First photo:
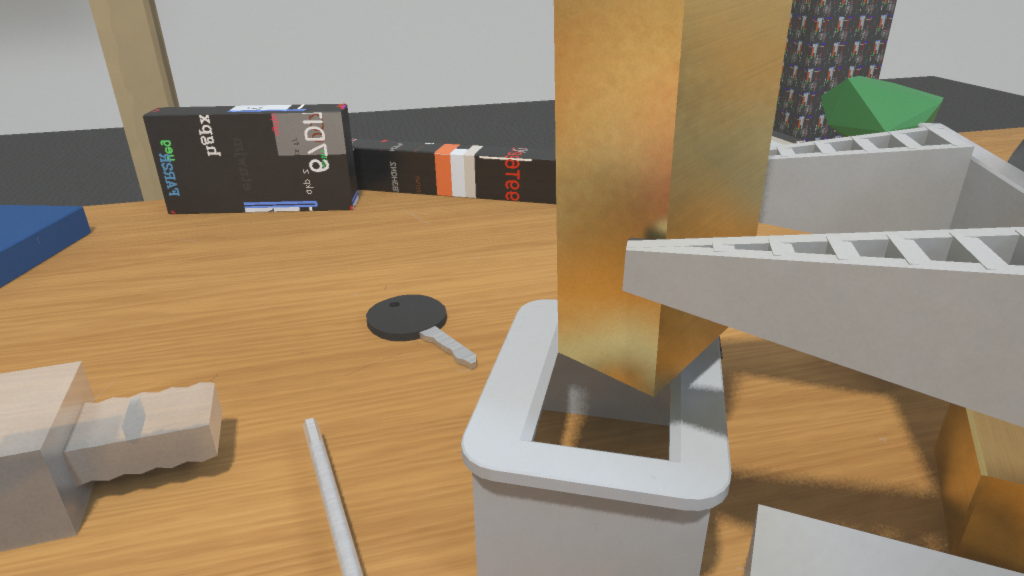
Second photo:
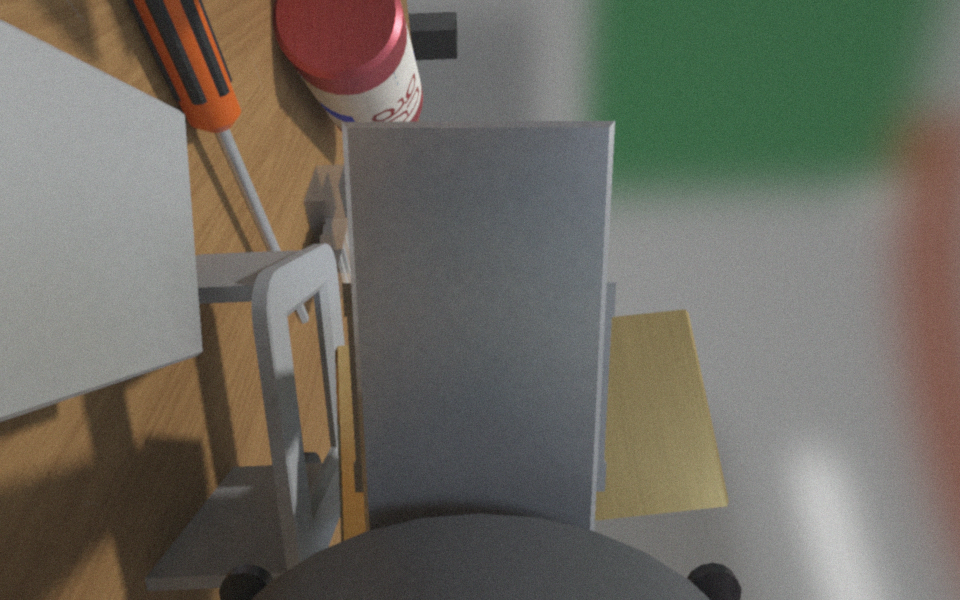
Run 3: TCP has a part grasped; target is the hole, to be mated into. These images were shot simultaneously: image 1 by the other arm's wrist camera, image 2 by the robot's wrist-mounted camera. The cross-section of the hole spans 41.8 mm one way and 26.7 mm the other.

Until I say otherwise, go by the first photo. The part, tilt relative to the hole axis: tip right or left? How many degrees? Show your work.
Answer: Tip at [654, 334]
50 mm back along its center line: [671, 111]
If it were straight, that would be at [677, 107]
The difference has a component of 6.1 px left
At about 5.48 px/mm, that's 6.1 / 5.48 = 1.1 mm
Its tail end leans asin(1.1 / 50) = 1° that way, so its tip points right
=> 1° right
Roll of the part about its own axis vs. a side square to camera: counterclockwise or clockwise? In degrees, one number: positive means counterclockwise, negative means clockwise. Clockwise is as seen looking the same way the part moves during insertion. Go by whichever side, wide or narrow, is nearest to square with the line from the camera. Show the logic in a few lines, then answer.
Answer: Across its tip, its midline runs from [613, 317] to [699, 352]
Square to the camera, that would run from [604, 330] to [705, 338]
So it's rolled about 30° clockwise
=> -30
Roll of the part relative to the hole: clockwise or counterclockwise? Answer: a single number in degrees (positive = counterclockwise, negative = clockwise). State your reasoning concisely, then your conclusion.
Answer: Across its tip, its midline runs from [613, 317] to [699, 352]
Matched to the hole, that would run from [604, 330] to [705, 338]
So it's rolled about 30° clockwise
=> -30
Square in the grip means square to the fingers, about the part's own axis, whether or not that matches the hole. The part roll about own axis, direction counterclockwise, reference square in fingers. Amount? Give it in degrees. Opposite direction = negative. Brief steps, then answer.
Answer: Across its tip, its midline runs from [613, 317] to [699, 352]
Square in the fingers, that would run from [604, 330] to [705, 338]
So it's rolled about 30° clockwise
=> -30
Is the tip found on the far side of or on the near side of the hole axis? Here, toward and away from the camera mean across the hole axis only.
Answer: far side
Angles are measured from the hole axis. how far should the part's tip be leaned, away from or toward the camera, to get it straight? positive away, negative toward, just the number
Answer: -3°
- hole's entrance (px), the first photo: [609, 382]
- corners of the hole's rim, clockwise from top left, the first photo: [563, 328], [672, 339], [670, 454], [531, 435]
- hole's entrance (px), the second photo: [320, 392]
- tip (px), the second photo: [351, 444]
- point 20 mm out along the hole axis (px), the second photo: [407, 388]
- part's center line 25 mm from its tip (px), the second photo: [465, 432]
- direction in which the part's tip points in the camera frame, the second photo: [-0.99, 0.10, -0.01]
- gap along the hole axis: 8.1 mm
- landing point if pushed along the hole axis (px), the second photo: [314, 445]
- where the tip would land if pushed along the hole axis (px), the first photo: [651, 364]
